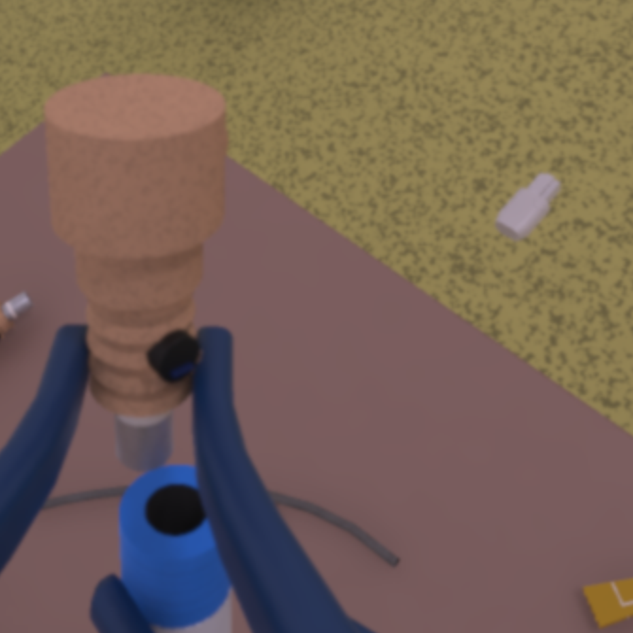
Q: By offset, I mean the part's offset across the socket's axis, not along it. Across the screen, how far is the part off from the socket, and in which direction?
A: 5.5 mm to the left
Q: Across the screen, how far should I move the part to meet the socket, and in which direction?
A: 5.5 mm to the right
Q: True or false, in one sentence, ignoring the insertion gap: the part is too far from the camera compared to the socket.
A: True, it is too far from the camera.
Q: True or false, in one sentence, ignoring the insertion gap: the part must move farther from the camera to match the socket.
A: False, it must not move farther from the camera.
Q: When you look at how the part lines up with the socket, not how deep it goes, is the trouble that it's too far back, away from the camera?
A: Yes
